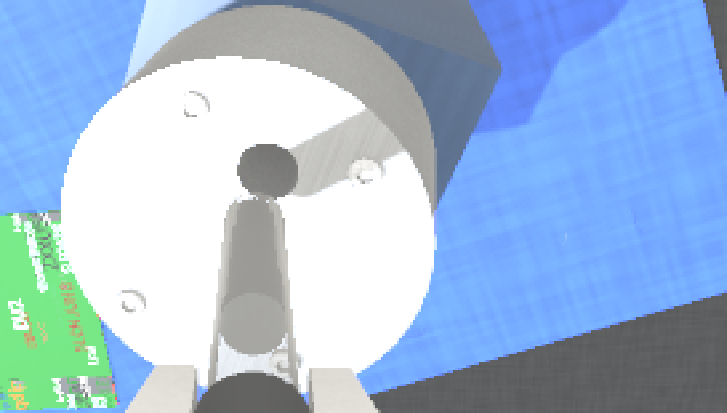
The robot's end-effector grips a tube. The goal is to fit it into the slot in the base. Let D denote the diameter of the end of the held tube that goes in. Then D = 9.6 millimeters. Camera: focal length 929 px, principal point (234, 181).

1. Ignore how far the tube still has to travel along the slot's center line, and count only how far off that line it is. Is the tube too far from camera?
Yes
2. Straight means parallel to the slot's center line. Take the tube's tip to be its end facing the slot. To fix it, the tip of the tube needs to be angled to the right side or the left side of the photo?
It needs to be angled to the right side.
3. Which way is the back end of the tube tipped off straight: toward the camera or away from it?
The back end is tipped toward the camera.
